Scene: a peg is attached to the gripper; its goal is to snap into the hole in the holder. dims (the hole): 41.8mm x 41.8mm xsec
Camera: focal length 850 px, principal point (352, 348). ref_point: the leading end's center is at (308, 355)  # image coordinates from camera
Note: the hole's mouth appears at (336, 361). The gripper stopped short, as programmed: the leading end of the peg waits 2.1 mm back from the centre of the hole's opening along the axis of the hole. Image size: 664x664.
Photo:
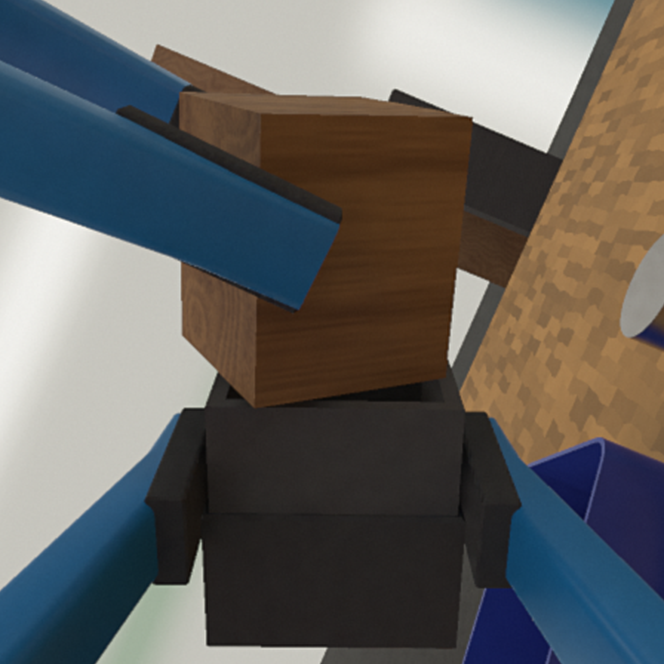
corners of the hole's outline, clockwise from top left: (247, 328), (424, 330), (444, 402), (225, 399)
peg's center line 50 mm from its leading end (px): (319, 109)
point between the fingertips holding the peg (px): (322, 224)
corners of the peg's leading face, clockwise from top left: (181, 334), (348, 316), (445, 377), (254, 408)
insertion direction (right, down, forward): [-0.02, 0.94, 0.35]
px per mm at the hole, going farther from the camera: 1.7
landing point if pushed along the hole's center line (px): (308, 364)
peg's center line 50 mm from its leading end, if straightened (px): (309, 109)
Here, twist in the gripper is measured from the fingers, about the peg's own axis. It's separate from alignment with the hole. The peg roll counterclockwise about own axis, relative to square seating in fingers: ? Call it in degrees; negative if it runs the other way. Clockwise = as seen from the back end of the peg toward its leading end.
28
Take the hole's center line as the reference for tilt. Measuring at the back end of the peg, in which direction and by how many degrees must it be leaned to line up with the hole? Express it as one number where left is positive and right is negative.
+2°
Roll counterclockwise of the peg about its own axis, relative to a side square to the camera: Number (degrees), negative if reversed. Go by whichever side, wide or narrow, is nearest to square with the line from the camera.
27
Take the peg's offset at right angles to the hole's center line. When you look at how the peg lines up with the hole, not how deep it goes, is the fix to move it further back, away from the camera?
Yes
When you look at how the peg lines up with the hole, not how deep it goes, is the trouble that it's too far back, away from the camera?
No
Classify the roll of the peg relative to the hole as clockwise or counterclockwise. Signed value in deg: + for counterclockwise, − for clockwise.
28
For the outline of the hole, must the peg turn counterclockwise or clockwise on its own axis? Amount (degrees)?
clockwise, 28°
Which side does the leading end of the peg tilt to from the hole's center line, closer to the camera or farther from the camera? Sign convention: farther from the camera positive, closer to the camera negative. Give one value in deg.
0
